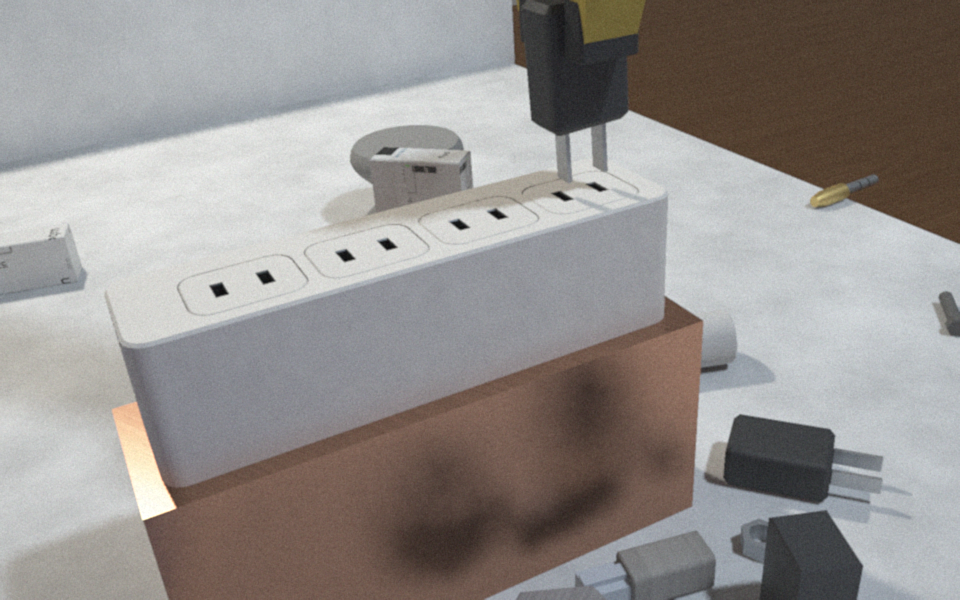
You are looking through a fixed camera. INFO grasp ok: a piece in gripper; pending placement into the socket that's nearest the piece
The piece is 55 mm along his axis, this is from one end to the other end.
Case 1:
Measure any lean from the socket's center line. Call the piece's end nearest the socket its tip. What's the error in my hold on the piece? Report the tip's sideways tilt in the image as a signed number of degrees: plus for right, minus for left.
2.3°
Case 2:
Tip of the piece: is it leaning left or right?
Right.
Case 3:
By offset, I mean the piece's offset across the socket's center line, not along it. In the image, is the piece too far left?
No
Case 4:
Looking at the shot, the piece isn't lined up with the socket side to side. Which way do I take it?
Left
